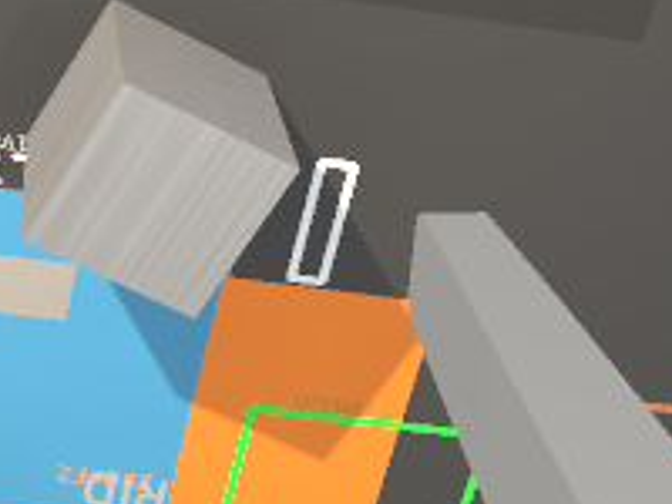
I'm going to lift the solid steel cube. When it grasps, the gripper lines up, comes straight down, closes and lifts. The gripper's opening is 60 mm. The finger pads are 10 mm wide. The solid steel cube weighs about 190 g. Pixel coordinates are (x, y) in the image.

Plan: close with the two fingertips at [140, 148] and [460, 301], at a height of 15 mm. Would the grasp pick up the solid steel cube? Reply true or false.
false
